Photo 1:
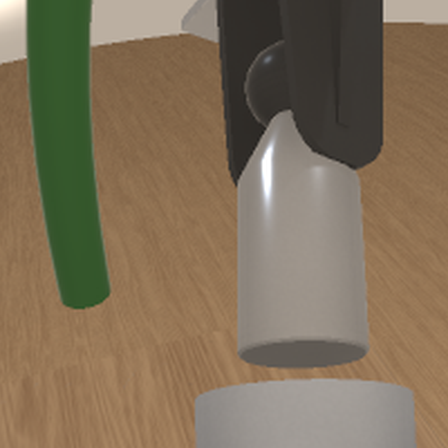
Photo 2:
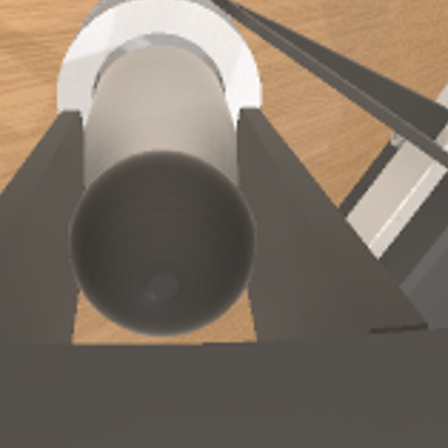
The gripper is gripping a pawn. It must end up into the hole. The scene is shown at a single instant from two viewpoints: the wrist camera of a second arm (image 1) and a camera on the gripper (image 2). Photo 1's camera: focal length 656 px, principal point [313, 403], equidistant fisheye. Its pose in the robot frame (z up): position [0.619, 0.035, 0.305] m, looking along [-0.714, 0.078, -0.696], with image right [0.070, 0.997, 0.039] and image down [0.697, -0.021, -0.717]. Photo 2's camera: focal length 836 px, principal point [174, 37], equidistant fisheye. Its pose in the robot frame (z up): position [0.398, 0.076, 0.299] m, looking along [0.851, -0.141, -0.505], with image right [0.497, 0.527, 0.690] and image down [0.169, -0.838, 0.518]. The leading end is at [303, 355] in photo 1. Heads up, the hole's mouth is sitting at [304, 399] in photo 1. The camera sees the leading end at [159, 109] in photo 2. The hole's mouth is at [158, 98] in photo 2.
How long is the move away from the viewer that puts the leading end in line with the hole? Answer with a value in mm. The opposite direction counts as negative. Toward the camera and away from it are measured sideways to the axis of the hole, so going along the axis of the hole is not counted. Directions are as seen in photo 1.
0.0
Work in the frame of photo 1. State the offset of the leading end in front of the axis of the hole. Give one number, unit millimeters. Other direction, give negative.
0.0
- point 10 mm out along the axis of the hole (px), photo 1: [302, 345]
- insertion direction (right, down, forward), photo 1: [0.03, 0.99, -0.15]
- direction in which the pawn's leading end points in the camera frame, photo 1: [0.03, 0.99, -0.15]
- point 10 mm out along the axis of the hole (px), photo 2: [159, 112]
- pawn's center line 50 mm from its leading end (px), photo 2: [161, 214]
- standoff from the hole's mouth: 8.1 mm
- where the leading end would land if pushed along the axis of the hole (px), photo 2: [159, 98]
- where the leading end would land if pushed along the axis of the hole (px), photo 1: [304, 399]
